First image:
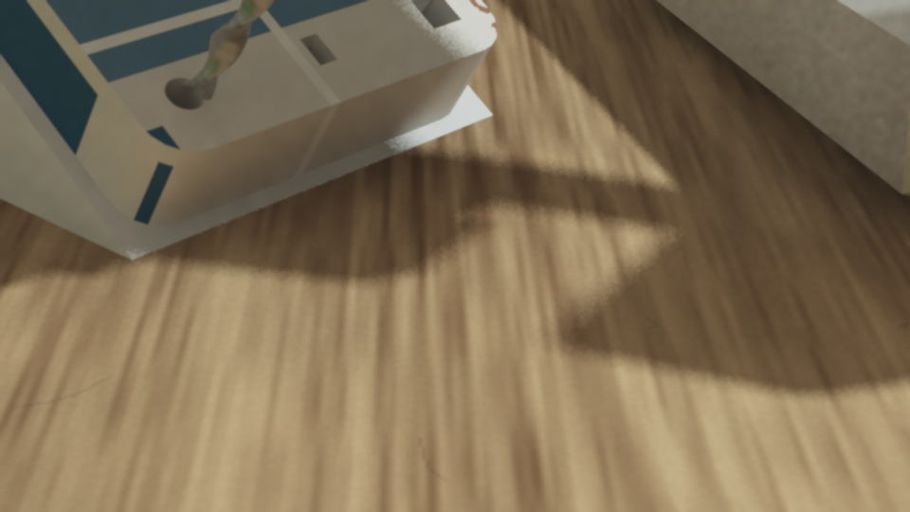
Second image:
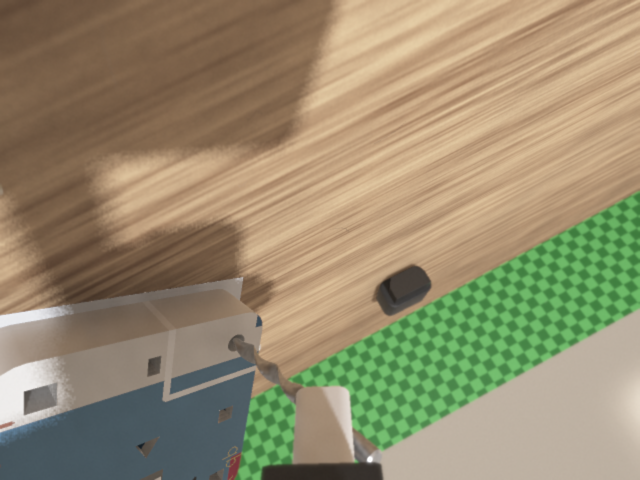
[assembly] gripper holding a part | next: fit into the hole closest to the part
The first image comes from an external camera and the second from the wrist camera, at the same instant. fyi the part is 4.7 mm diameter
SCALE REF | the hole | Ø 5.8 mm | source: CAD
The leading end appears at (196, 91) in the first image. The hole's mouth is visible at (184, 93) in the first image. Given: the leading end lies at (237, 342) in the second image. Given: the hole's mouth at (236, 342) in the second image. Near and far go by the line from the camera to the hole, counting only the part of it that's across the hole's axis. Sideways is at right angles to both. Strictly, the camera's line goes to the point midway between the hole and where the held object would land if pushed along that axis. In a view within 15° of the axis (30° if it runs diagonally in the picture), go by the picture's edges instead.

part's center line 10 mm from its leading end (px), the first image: (224, 47)
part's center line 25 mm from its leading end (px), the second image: (287, 385)
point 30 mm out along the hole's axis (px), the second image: (301, 400)
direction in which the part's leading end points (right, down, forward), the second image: [-0.64, -0.26, 0.72]
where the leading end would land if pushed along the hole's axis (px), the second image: (235, 339)
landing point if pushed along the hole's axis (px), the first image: (193, 99)
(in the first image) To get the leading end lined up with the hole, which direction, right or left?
left
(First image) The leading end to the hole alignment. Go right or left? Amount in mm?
1 mm left
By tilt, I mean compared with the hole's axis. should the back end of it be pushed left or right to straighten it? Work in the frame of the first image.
left
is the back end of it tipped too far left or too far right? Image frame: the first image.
right
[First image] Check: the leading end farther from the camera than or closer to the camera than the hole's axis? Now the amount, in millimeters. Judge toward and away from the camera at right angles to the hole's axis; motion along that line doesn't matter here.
0 mm
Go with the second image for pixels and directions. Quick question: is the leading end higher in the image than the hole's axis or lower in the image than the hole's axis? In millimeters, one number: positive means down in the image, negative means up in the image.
0
